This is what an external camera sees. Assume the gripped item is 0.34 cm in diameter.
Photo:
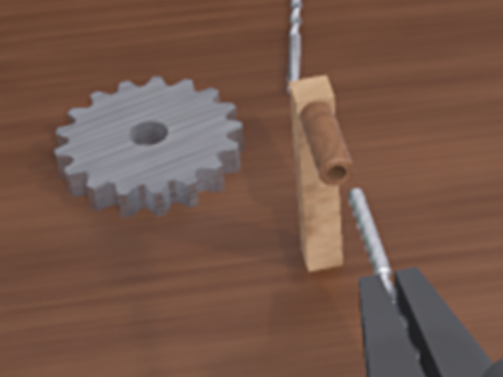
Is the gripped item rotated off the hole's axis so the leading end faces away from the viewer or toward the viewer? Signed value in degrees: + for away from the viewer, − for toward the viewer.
0

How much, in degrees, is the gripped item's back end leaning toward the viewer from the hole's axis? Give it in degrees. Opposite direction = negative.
0

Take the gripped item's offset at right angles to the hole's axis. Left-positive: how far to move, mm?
2.2 mm

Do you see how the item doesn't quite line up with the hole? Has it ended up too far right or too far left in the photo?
It's ended up too far right.

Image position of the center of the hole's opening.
(336, 173)

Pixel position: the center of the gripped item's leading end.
(354, 194)

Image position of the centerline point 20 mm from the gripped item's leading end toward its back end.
(376, 256)

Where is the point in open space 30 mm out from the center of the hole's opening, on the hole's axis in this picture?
(368, 265)

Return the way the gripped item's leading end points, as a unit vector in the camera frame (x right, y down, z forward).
[-0.25, -0.61, 0.75]

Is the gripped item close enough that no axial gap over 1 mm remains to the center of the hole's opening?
no

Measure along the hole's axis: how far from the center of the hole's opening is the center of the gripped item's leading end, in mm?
8.7 mm

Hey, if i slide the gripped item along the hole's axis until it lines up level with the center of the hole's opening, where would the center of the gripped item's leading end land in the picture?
(345, 168)

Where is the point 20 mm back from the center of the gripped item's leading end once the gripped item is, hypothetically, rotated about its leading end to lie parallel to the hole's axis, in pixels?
(376, 256)
